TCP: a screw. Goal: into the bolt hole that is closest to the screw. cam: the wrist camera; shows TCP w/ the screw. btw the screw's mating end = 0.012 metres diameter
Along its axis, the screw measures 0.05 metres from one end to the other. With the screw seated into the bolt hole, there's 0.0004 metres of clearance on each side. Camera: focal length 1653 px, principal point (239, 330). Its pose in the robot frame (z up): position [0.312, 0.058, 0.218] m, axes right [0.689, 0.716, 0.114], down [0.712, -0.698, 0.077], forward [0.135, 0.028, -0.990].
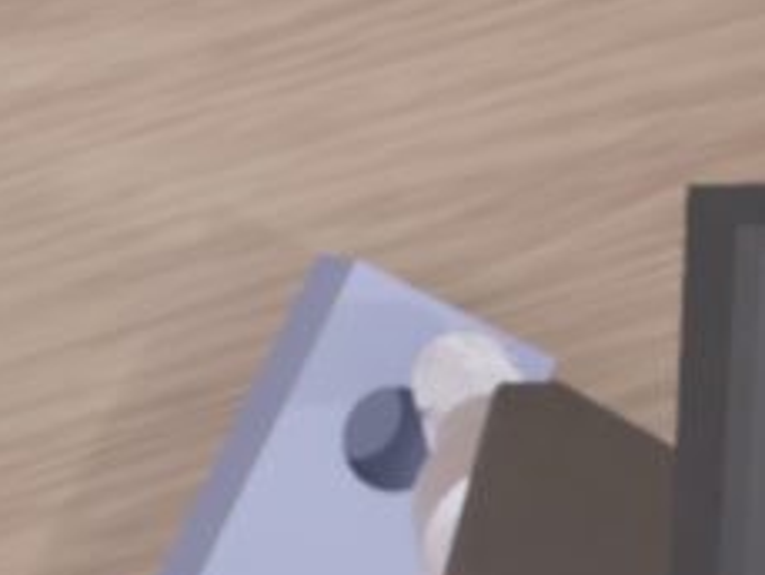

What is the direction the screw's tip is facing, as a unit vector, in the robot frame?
[-0.07, 0.24, -0.97]

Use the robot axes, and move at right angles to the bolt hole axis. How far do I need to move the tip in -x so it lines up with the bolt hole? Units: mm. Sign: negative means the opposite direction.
-2

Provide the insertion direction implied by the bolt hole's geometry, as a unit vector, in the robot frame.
[0.00, 0.00, -1.00]

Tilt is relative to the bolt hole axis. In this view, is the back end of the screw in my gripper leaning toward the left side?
Yes

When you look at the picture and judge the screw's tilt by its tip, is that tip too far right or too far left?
The tip is too far right.

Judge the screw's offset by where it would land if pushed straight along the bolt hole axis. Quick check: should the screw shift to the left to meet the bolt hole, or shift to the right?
It should shift to the left.

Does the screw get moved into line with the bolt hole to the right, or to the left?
left

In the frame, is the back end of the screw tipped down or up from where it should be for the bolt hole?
down

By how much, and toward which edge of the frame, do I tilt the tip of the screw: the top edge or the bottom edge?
12° toward the bottom edge

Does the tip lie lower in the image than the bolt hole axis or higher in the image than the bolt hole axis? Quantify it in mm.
8 mm higher

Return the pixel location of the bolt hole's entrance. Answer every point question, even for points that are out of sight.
(395, 439)

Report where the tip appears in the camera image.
(463, 377)

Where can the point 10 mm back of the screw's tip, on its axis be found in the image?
(474, 406)

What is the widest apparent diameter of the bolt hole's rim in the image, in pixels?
109

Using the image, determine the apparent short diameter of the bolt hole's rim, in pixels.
105

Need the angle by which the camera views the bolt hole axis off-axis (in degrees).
14

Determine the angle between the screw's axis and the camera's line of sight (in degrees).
19

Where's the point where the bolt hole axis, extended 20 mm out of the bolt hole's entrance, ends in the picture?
(434, 466)

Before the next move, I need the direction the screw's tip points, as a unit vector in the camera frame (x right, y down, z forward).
[0.01, -0.29, 0.96]

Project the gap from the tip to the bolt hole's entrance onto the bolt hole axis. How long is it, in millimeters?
Can't tell exactly when looking along the axis: roughly 0 to 14 mm. A look from the side would help.

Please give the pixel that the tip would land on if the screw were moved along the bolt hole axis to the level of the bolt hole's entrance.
(446, 369)
